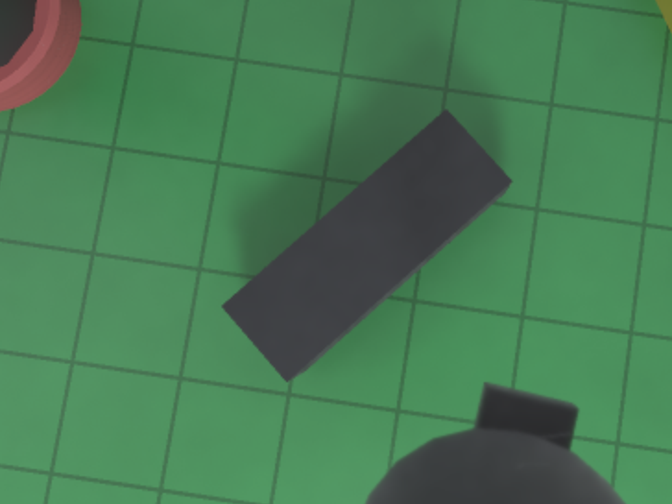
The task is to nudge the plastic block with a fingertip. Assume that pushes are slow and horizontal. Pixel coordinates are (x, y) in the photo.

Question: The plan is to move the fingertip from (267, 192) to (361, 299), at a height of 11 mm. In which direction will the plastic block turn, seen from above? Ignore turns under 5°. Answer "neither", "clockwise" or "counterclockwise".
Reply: counterclockwise
